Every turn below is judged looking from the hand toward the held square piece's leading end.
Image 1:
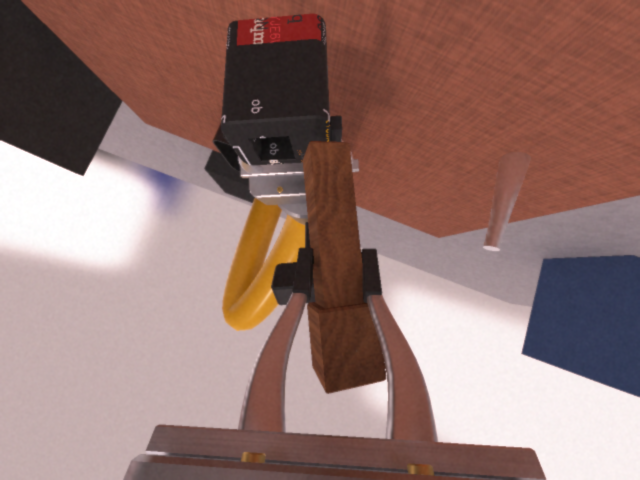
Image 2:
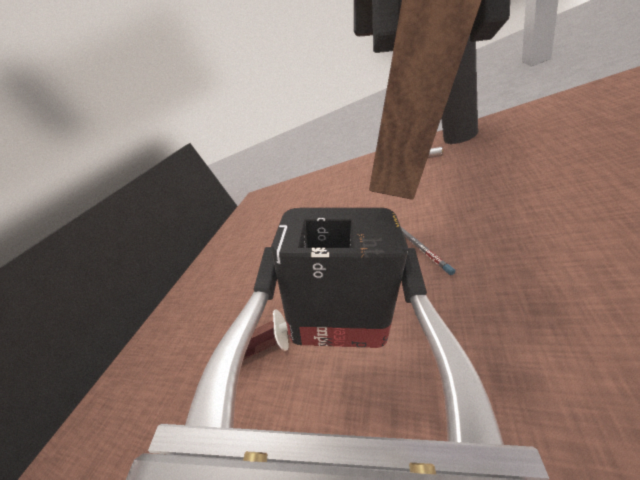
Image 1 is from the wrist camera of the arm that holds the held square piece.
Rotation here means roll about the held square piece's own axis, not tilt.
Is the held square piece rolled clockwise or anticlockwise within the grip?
Clockwise
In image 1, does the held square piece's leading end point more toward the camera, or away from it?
Away
